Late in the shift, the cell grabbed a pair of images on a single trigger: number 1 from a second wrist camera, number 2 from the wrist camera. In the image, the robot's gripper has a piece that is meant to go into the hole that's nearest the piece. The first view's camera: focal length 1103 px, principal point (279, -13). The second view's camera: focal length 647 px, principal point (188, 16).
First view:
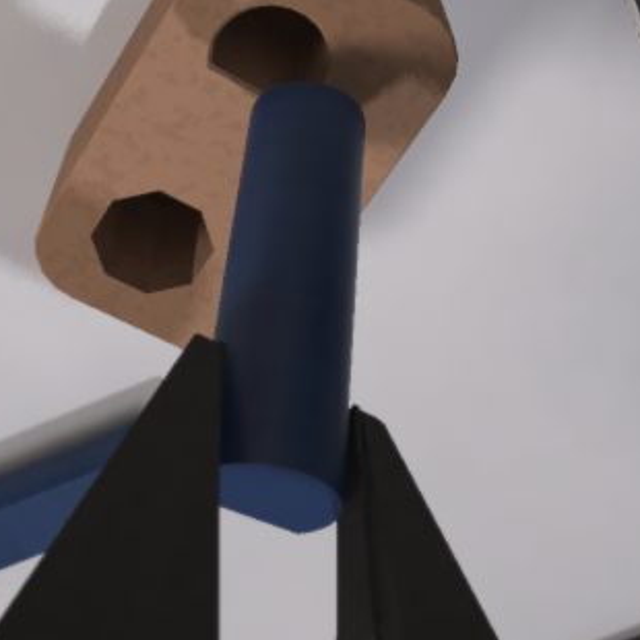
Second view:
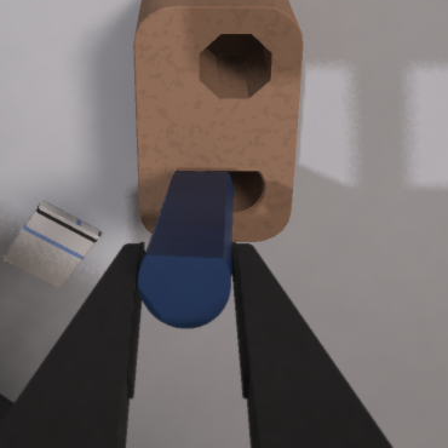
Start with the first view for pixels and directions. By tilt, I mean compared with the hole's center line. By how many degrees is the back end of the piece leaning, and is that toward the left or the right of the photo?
6°, toward the left.
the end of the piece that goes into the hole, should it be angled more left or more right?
left
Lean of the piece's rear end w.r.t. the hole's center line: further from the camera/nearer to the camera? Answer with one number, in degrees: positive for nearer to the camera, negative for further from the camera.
-19
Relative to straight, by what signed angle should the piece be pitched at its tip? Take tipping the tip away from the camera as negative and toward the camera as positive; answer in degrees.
-19°
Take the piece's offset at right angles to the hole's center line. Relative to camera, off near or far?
Far
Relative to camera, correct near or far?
Near
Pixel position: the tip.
(307, 121)
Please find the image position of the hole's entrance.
(270, 61)
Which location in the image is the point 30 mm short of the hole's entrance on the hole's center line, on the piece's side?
(268, 174)
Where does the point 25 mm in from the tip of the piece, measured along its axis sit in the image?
(290, 274)
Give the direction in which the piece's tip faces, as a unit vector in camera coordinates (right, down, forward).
[0.10, -0.65, 0.75]
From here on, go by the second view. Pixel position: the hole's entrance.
(231, 188)
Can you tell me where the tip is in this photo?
(201, 189)
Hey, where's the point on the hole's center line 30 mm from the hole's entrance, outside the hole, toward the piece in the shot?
(240, 273)
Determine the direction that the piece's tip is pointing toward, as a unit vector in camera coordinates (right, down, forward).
[0.08, -0.04, 1.00]
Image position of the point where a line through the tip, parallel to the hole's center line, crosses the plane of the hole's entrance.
(201, 177)
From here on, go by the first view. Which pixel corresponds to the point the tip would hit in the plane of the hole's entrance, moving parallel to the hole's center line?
(306, 105)
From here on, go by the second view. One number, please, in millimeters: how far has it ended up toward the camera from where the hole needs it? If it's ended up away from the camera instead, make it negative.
+3.9 mm
